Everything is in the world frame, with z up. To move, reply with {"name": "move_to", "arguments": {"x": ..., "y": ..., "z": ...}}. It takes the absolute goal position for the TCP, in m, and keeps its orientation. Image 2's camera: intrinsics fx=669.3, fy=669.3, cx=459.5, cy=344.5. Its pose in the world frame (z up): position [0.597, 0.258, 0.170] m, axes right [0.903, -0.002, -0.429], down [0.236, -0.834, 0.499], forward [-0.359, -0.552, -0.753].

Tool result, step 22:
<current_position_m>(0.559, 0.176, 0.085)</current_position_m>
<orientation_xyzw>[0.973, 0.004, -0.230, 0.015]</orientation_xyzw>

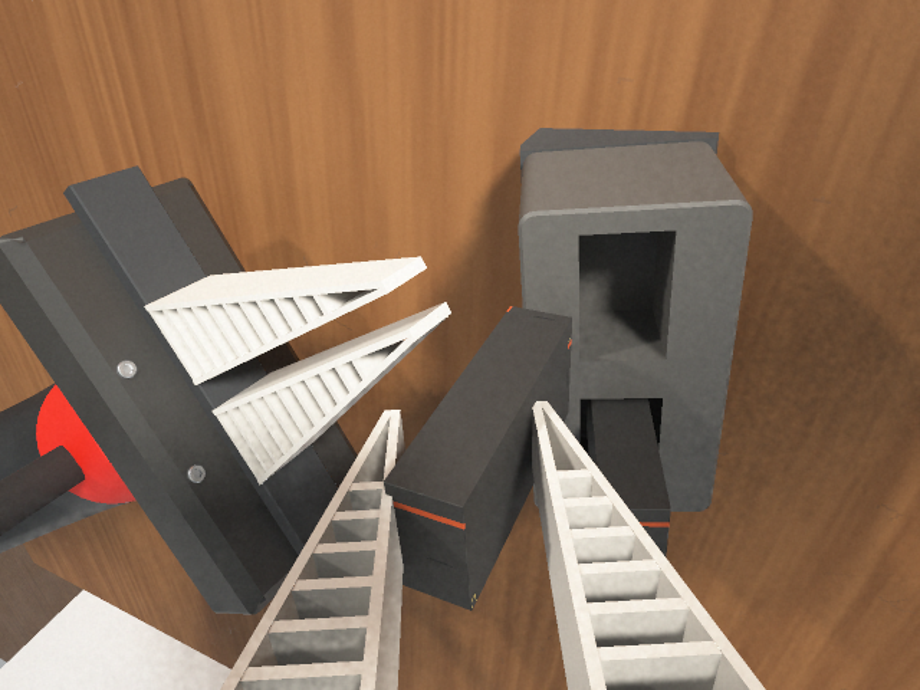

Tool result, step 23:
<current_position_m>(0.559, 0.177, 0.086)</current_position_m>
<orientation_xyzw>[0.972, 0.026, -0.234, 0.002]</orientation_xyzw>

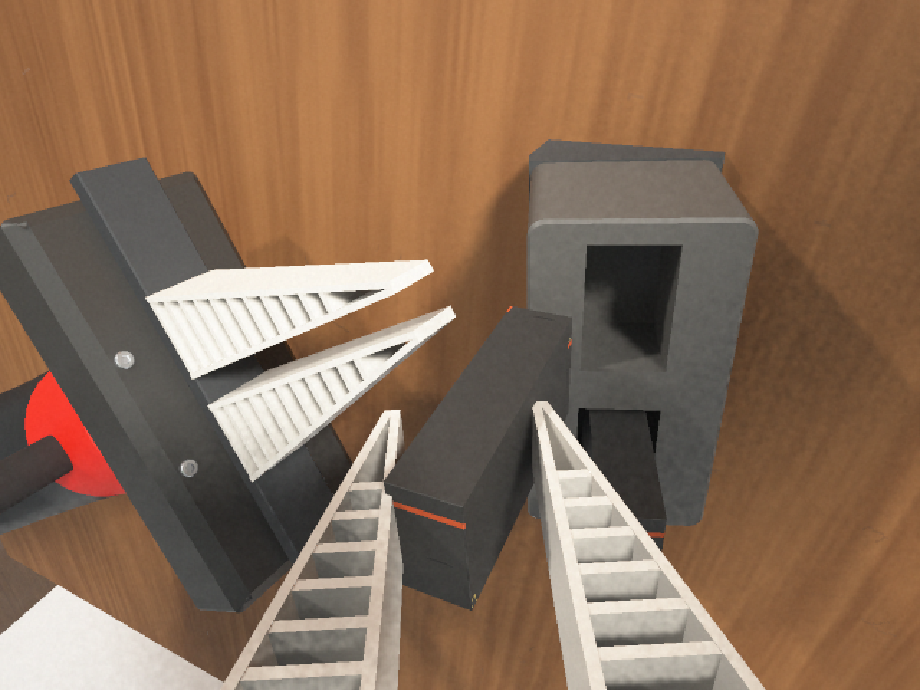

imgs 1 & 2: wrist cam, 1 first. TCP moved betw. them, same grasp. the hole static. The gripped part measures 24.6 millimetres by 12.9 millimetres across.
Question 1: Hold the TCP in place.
{"name": "move_to", "arguments": {"x": 0.559, "y": 0.177, "z": 0.086}}
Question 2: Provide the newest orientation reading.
[0.972, 0.026, -0.234, 0.002]
